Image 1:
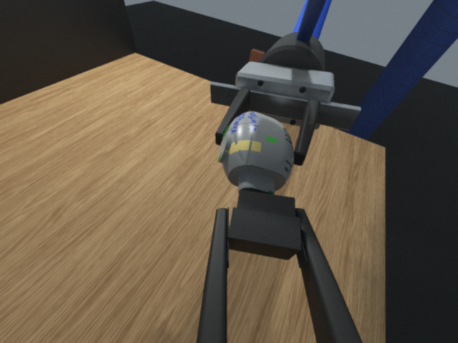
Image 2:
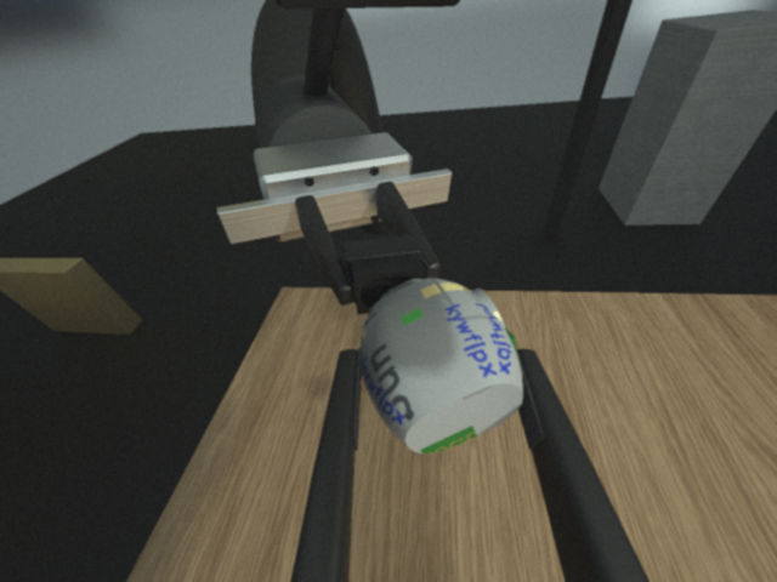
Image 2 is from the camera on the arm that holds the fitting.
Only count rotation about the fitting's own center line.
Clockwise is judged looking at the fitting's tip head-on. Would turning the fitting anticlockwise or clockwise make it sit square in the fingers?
Anticlockwise

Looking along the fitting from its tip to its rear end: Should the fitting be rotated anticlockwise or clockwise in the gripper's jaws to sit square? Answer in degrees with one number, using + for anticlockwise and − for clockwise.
22
